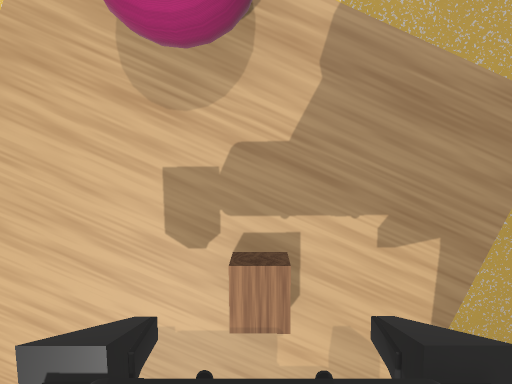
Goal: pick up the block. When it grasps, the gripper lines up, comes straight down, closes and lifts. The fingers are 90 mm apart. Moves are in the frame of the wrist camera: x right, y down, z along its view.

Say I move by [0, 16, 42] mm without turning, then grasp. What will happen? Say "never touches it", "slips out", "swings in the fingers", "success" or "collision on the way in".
success
